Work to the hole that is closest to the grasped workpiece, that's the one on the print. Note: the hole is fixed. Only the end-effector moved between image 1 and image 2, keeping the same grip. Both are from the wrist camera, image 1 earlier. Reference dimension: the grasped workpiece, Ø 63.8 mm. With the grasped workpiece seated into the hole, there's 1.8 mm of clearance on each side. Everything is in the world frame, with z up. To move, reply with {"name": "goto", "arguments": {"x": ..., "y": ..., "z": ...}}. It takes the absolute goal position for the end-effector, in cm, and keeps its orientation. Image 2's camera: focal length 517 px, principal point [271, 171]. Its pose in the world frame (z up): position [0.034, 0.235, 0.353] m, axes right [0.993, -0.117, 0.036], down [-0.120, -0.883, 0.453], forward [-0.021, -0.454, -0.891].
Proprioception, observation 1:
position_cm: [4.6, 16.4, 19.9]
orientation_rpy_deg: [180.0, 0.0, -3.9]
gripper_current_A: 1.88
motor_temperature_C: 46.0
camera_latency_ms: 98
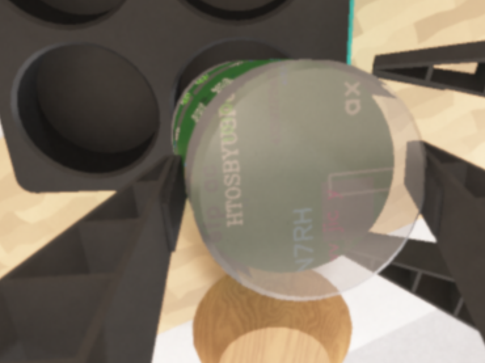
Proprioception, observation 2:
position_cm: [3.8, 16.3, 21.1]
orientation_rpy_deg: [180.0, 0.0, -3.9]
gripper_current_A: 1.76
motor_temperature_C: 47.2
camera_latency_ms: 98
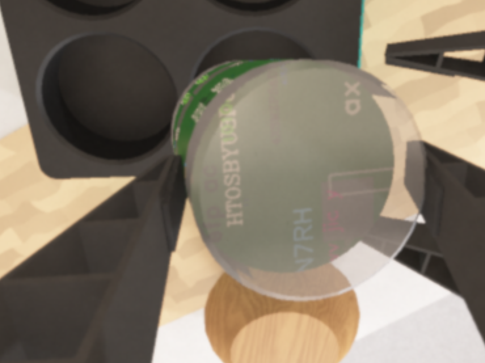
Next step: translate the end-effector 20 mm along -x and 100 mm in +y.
{"name": "goto", "arguments": {"x": 1.8, "y": 26.3, "z": 21.1}}
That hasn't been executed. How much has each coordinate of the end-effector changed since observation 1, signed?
[-0.8, -0.1, 1.2]
